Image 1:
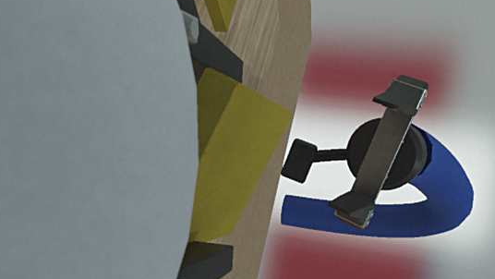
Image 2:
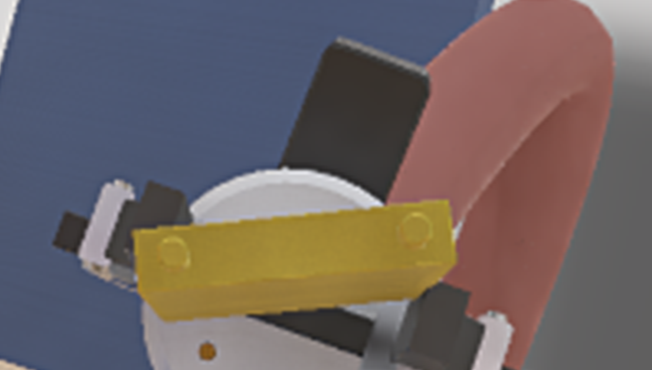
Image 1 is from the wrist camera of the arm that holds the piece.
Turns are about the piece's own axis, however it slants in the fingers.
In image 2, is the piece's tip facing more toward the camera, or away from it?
toward
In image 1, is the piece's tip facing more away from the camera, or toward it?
away
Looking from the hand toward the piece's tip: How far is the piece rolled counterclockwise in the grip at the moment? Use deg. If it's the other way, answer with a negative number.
-25
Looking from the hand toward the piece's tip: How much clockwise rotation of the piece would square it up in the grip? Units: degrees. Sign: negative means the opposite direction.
-25
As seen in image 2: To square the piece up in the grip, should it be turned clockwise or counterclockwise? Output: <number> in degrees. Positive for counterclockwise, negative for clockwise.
-25
